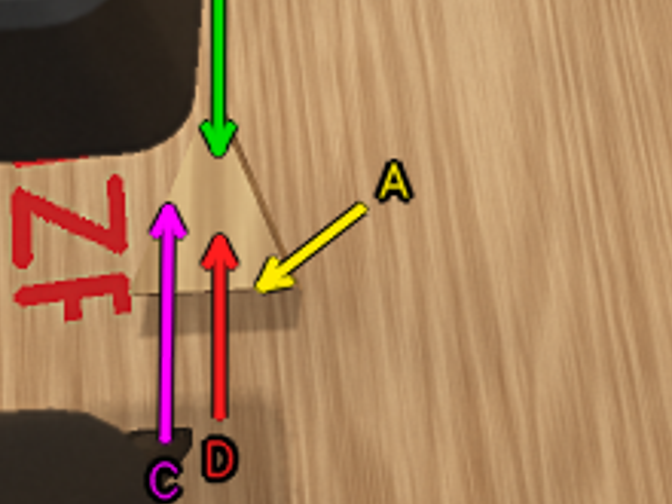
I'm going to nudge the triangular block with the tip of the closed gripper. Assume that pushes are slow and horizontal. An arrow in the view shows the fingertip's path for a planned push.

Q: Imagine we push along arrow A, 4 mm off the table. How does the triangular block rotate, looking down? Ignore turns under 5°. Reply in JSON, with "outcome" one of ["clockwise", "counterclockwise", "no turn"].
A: {"outcome": "clockwise"}
